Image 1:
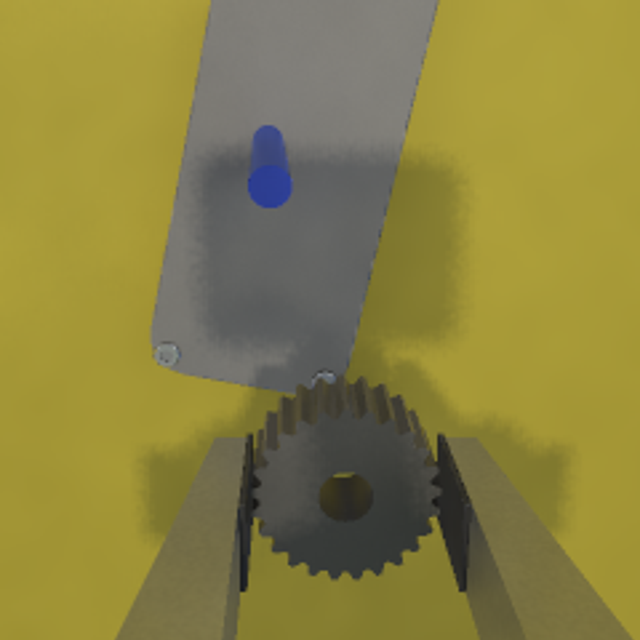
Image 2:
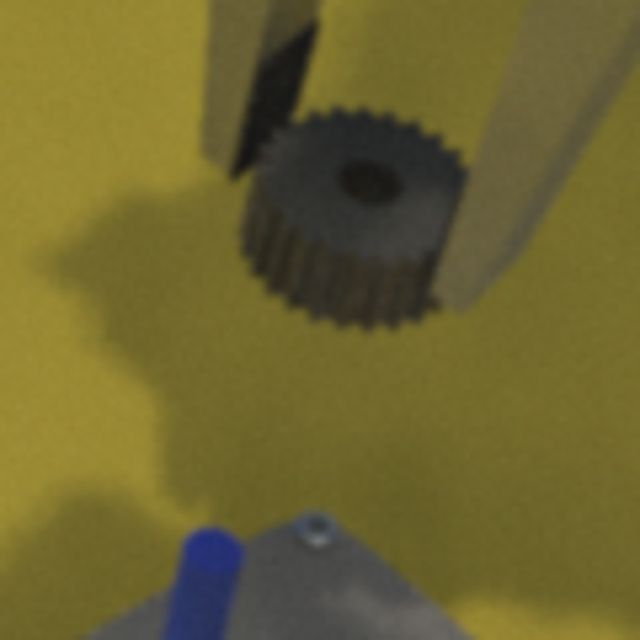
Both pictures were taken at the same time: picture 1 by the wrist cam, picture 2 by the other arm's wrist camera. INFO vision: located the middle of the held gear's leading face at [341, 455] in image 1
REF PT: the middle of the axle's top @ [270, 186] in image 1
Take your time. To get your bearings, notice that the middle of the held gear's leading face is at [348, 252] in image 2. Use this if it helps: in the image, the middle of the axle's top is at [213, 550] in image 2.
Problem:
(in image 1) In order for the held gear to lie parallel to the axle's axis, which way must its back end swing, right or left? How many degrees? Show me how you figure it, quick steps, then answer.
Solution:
Leading end at [341, 455]
10 mm back along its center line: [345, 490]
If it were straight, that would be at [347, 490]
The difference has a component of 2.5 px left
At about 6.58 px/mm, that's 2.5 / 6.58 = 0.4 mm
Its back end leans asin(0.4 / 10) = 2° that way, so its leading end points right
So: right, 2 degrees
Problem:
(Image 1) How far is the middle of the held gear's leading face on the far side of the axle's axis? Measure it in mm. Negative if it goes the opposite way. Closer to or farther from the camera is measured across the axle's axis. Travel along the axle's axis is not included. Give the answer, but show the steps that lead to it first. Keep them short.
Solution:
Image 1: leading end at [341, 455], axle at [270, 186]
Image 2: leading end at [348, 252], axle at [213, 550]
Let g be the gap along the axis, d the offset away from image 1's camera, and s the offset to the right in image 1
s ≈ 5.0 mm
In image 1 it looks 44.8 mm out along the axis: 0.19 g + 0.98 d - 0.1 s = 44.8
In image 2 it looks 40.7 mm out along the axis: 0.69 g + 0.7 d + 0.21 s = 40.7
Solving: g = 13.2 mm, d = 43.7 mm
So: 43.7
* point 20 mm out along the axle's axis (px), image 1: [271, 213]
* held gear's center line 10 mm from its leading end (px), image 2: [366, 193]
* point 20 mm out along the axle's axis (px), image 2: [240, 434]
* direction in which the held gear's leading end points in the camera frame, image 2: [-0.11, 0.61, 0.79]
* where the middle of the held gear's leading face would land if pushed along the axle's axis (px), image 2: [328, 329]
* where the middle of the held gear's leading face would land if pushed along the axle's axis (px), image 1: [333, 415]
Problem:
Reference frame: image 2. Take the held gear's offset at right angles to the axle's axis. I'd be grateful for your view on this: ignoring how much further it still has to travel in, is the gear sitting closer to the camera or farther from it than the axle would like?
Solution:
farther
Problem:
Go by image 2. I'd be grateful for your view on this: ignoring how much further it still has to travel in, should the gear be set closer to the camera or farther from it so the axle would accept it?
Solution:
closer
